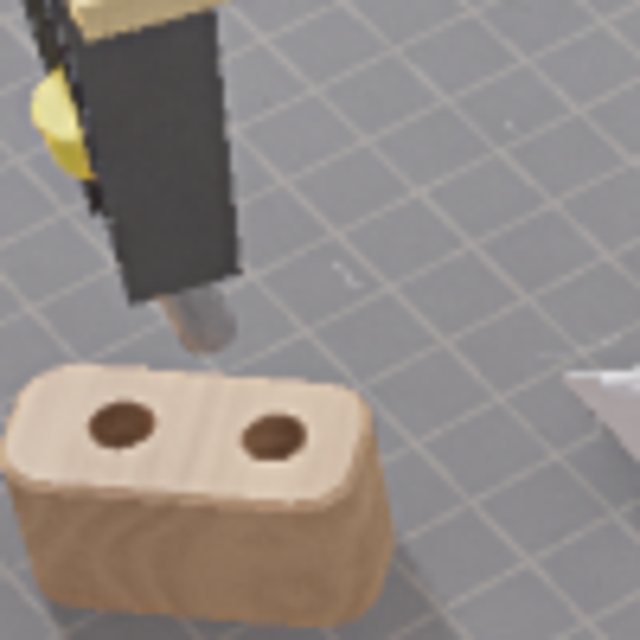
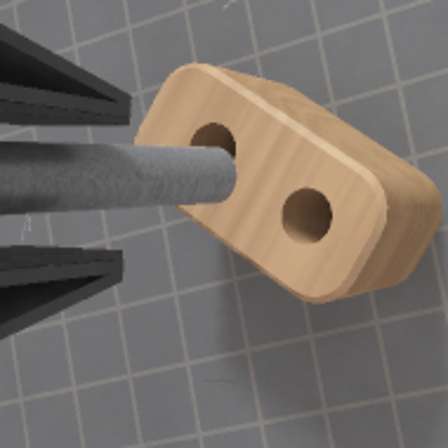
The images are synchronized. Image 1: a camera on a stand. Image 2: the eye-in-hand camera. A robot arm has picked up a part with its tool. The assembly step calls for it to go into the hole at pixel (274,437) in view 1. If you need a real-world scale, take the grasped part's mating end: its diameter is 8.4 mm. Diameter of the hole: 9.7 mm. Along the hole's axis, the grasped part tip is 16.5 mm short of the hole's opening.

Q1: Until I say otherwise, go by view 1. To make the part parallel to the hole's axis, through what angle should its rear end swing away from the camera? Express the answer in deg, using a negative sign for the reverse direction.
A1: 4.3
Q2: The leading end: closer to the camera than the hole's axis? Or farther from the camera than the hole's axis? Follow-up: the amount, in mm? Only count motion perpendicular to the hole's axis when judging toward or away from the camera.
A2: 5.6 mm farther
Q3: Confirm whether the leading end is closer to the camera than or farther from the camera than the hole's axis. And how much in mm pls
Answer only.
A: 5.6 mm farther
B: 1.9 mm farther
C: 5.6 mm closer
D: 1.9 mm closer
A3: A
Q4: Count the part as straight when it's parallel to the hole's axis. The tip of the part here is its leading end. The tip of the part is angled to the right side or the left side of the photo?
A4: It is angled to the right side.
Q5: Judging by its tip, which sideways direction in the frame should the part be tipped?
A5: Left
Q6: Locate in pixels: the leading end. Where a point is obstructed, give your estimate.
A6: [210, 335]
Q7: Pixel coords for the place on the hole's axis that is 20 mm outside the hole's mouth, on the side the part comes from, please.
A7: [252, 337]
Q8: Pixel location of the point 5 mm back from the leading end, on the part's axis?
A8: [198, 312]
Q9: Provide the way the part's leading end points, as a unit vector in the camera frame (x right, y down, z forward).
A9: [0.12, 0.50, 0.86]
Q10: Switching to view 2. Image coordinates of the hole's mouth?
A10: [306, 216]
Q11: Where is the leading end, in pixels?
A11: [219, 175]
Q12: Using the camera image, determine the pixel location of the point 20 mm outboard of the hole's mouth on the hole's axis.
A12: [229, 218]
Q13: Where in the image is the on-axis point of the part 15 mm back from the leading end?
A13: [128, 176]
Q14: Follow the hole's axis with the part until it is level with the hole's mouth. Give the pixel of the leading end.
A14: [283, 178]
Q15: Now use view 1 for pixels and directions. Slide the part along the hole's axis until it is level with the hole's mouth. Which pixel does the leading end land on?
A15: [229, 417]
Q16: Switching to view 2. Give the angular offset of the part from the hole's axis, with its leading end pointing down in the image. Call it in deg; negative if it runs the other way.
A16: -2.7
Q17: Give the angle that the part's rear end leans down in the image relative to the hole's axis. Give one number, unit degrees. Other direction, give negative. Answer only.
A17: 2.7
